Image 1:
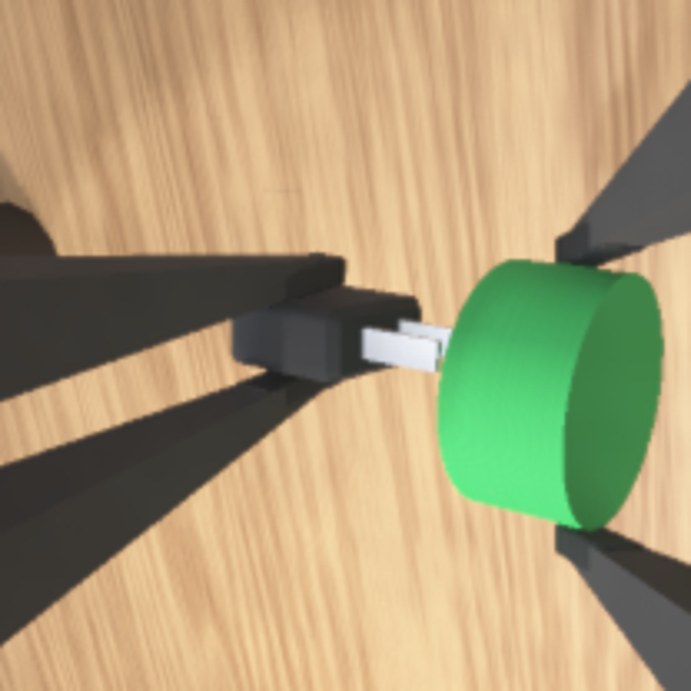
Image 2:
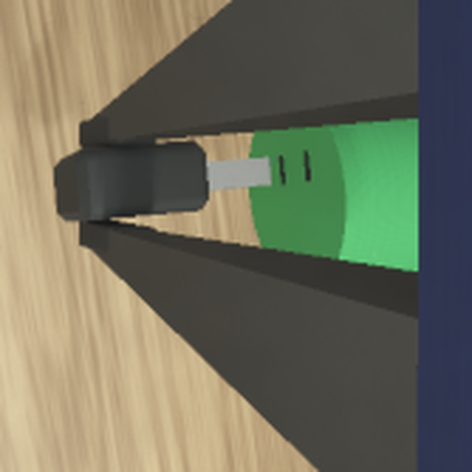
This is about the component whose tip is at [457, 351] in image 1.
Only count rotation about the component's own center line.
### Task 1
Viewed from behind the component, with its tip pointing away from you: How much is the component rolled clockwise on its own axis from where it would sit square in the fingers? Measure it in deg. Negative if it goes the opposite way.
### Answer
-4

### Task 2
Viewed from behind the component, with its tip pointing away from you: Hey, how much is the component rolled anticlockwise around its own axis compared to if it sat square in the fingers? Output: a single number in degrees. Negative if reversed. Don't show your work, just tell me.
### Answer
4
